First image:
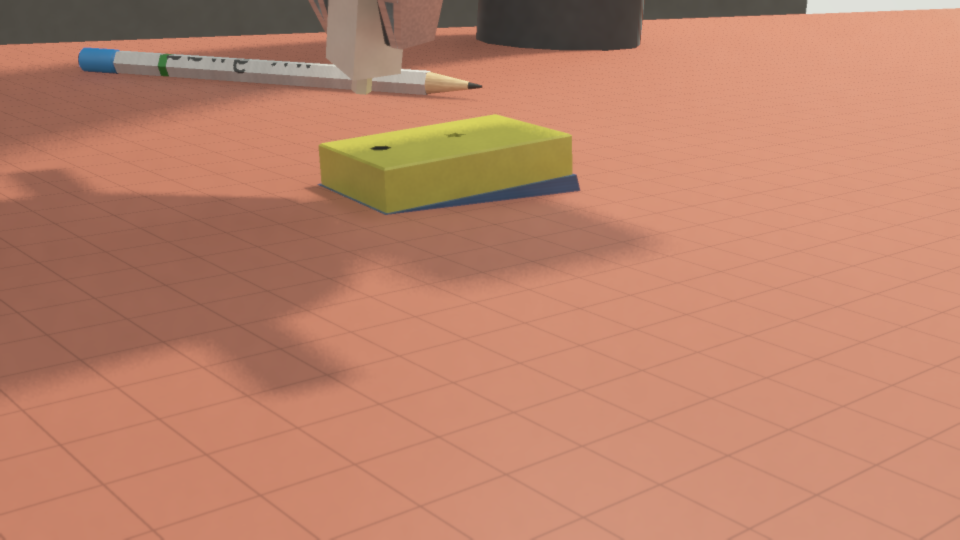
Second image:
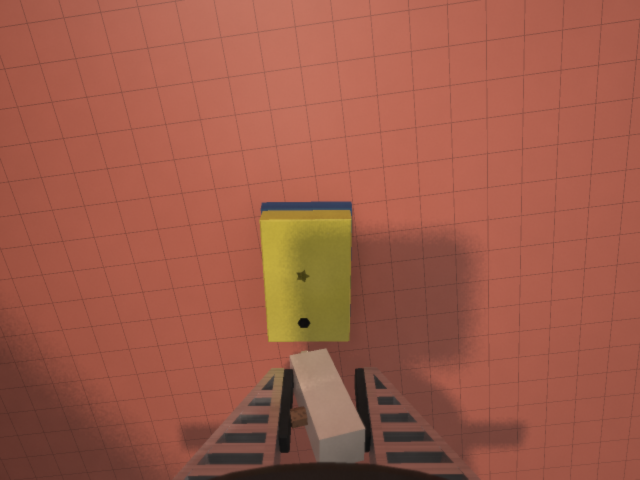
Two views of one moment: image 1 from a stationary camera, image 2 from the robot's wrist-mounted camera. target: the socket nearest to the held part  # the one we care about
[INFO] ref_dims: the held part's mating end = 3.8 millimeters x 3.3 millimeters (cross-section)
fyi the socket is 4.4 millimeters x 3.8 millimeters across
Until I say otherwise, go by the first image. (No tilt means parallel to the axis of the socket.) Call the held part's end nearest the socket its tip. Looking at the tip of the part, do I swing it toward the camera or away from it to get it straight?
Toward
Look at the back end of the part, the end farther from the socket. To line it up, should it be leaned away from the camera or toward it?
Away
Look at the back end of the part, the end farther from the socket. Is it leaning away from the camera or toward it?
Toward it
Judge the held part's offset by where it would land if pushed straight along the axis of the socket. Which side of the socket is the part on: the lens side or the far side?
the lens side
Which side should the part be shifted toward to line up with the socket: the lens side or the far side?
the far side
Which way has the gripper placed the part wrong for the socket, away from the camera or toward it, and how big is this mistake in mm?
Toward the camera, 2.0 mm.
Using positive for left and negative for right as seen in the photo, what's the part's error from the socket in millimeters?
+3.0 mm
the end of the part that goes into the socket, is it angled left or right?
left
